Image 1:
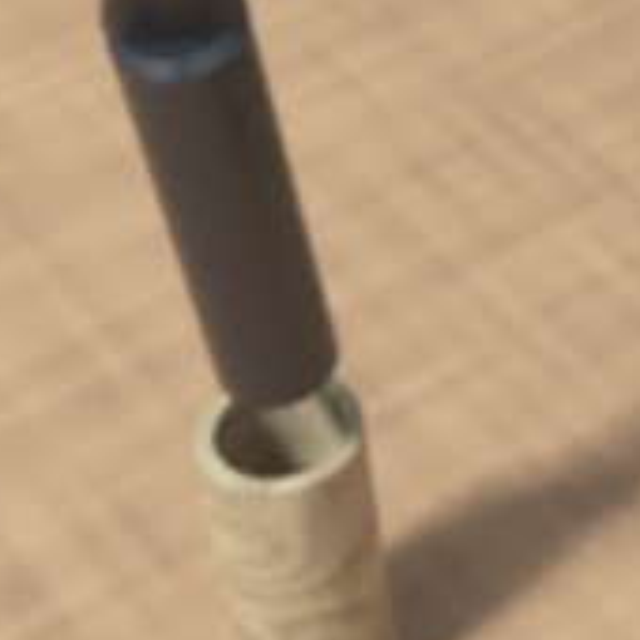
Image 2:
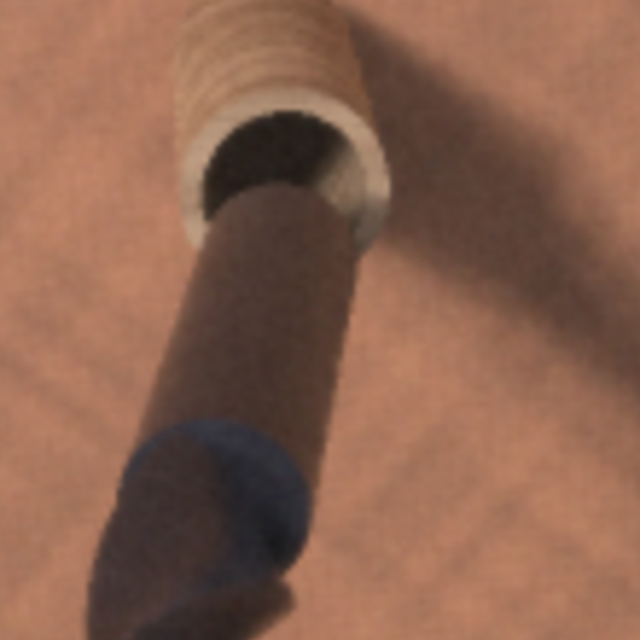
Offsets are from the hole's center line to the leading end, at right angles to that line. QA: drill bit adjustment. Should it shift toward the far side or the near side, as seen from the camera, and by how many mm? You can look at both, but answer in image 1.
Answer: Far side, 1.4 mm
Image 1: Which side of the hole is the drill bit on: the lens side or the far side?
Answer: the lens side
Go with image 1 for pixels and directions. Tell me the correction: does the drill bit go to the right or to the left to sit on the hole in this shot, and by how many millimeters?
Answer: To the left, 1.0 millimeters
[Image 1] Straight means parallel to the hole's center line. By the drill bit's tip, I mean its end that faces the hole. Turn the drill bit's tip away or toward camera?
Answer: toward
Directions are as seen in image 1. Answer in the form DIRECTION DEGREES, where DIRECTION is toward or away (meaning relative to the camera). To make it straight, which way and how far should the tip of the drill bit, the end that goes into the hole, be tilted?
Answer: toward 7
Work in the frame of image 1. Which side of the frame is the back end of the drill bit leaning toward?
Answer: Left
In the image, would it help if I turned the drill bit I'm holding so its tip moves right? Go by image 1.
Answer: No
